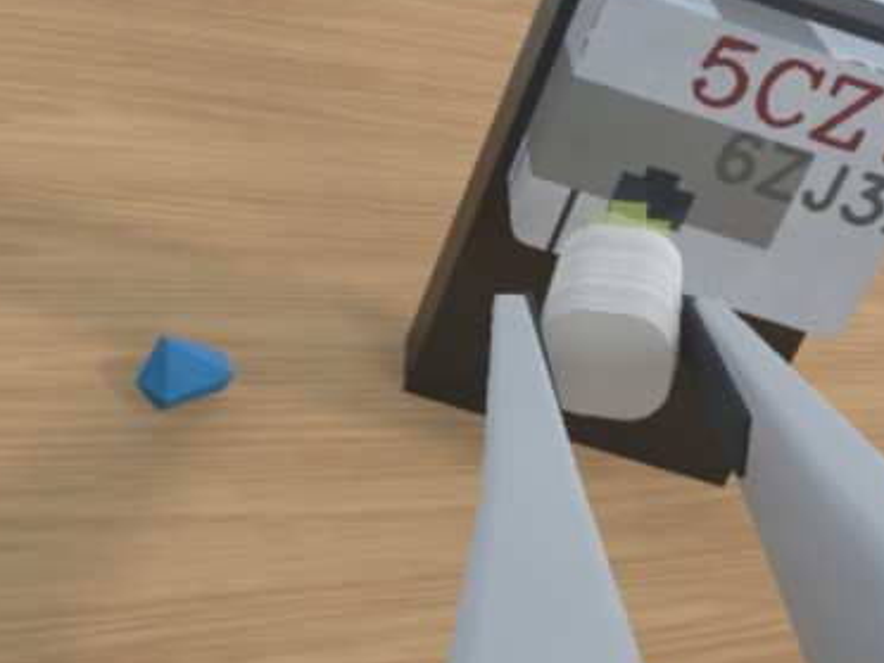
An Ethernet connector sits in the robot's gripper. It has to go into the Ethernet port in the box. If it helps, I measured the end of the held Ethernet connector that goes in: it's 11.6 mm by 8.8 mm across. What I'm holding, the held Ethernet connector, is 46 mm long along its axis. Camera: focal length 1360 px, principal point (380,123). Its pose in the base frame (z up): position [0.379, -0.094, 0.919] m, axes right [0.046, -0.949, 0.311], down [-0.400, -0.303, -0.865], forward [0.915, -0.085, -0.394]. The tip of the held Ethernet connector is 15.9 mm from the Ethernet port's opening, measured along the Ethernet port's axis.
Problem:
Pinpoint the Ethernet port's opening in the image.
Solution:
(650,202)
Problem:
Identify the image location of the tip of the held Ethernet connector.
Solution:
(626,238)
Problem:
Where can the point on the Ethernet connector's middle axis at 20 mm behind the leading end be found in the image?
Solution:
(617,286)
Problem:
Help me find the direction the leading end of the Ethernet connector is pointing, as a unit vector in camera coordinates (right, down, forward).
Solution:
[0.22, -0.22, 0.95]
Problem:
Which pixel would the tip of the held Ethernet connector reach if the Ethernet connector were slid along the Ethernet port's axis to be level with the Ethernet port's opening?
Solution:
(613,188)
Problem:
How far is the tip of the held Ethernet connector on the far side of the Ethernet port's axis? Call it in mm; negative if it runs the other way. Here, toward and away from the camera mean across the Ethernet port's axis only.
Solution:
-3.9
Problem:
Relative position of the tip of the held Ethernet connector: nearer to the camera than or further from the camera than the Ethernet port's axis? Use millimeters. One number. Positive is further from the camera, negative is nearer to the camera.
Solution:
-3.9
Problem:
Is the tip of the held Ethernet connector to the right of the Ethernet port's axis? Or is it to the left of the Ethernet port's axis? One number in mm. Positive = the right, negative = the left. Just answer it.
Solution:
-4.9
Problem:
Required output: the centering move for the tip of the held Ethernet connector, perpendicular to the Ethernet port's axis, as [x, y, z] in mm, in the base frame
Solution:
[0.0, -6.2, -0.2]
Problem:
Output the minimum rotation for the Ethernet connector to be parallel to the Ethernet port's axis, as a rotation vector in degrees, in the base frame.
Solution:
[0, -6, 13]
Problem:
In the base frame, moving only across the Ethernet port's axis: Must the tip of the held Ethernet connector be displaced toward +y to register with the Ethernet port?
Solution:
No
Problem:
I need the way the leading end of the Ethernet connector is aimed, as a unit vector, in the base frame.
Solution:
[0.97, -0.23, -0.11]
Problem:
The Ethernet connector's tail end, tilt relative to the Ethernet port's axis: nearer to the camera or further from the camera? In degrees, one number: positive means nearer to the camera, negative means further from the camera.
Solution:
13
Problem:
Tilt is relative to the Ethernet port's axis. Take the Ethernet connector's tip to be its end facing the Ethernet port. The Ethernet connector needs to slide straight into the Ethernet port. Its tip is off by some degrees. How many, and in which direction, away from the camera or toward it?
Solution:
13 degrees, away from the camera.
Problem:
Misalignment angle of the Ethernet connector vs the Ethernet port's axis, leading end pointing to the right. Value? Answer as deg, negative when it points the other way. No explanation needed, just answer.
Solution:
7
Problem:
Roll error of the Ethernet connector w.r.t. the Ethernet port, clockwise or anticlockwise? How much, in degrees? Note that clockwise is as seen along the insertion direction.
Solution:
17° anticlockwise
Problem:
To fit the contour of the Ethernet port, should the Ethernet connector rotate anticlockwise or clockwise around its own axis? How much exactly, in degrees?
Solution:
17° clockwise
